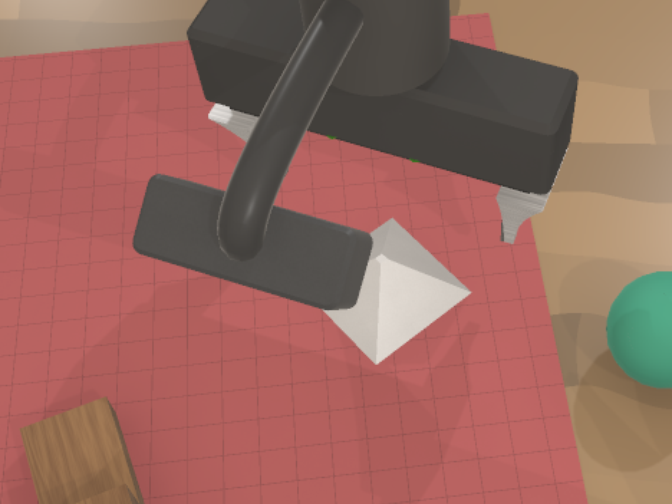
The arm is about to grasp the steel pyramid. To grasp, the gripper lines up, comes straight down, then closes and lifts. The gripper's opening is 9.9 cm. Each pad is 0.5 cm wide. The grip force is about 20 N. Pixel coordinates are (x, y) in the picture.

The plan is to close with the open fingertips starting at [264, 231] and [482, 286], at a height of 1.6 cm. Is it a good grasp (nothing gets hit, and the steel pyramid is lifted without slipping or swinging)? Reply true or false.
false
